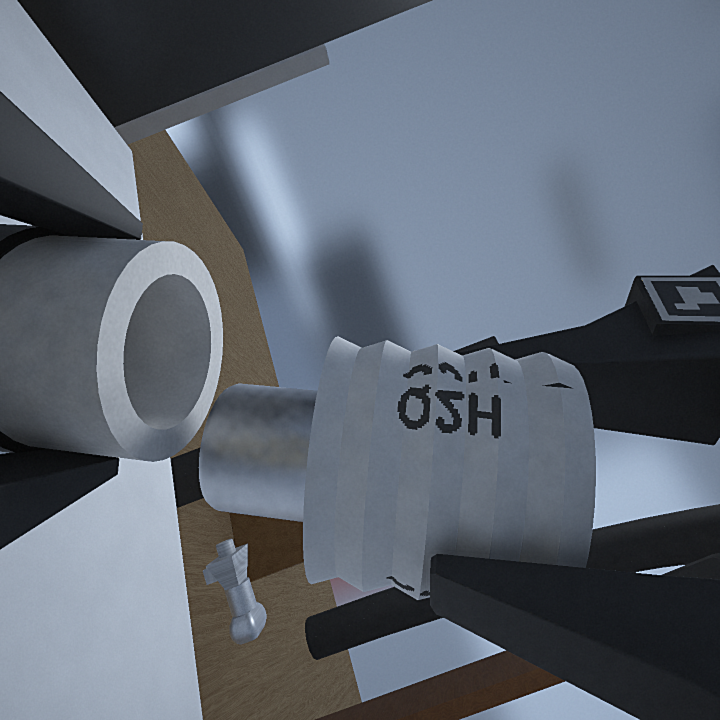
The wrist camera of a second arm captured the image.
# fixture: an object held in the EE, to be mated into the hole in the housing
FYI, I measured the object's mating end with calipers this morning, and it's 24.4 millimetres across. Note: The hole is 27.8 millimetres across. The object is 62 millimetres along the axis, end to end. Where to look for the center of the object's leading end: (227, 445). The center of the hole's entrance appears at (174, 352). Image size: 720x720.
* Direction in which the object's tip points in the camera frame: [-0.99, -0.08, 0.13]
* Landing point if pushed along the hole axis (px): (189, 440)
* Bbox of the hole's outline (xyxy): [123, 274, 211, 429]
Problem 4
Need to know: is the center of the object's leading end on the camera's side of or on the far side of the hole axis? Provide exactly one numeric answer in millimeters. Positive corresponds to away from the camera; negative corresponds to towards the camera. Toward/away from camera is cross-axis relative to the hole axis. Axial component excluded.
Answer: +10.2
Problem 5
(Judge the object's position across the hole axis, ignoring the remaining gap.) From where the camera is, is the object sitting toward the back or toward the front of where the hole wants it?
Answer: back
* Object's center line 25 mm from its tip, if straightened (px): (353, 459)
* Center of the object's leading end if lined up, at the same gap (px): (216, 356)
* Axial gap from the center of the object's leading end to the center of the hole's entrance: 8.0 mm
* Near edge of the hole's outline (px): (125, 338)
